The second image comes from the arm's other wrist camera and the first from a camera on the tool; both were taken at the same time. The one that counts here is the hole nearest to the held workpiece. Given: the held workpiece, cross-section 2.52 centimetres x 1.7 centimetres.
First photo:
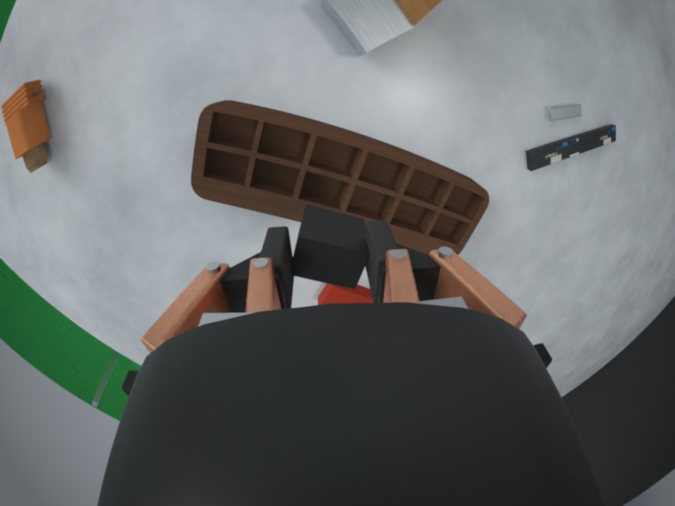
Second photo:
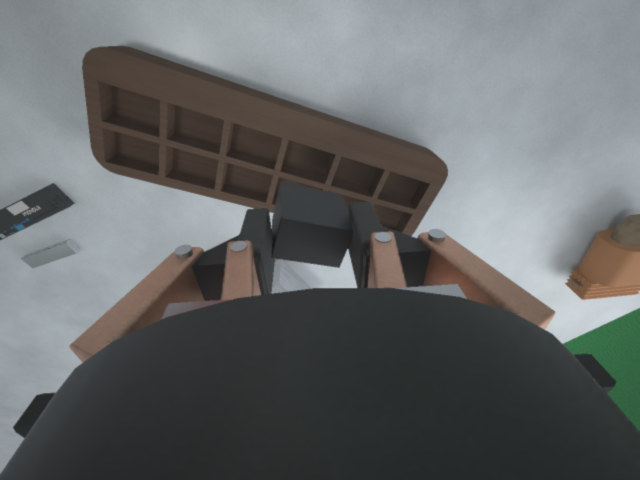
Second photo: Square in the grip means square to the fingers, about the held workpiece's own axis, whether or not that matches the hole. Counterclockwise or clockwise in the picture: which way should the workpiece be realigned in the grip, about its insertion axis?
counterclockwise

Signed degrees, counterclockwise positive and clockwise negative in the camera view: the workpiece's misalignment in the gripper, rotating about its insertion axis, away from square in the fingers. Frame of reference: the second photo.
-18°

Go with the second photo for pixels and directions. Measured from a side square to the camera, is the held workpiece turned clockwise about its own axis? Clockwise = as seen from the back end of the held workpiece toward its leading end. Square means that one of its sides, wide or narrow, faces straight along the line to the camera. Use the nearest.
Yes

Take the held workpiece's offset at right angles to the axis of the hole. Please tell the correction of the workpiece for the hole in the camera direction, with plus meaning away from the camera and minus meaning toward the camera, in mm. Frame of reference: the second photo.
-1.1 mm

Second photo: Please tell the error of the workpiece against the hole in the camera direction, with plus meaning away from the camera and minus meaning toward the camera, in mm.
+1.1 mm

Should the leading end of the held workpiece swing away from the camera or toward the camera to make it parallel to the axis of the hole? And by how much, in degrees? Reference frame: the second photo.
1° away

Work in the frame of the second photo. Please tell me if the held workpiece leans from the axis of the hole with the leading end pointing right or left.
Left

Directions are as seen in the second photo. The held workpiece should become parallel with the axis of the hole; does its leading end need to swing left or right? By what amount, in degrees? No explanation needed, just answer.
3° right
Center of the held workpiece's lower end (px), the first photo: (329, 228)
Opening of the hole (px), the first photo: (323, 190)
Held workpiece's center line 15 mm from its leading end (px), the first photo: (329, 247)
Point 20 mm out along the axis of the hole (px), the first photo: (324, 205)
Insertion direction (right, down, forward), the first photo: [-0.05, -0.57, 0.82]
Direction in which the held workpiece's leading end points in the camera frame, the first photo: [0.00, -0.56, 0.83]
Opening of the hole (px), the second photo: (307, 163)
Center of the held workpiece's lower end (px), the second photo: (306, 206)
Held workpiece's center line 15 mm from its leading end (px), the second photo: (309, 226)
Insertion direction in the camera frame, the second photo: [-0.05, -0.57, 0.82]
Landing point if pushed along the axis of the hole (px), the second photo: (304, 165)
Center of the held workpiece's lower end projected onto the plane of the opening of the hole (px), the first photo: (326, 189)

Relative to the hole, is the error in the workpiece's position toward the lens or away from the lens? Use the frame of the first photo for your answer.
Toward the lens

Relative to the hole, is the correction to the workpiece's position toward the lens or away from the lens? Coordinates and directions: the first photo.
Away from the lens
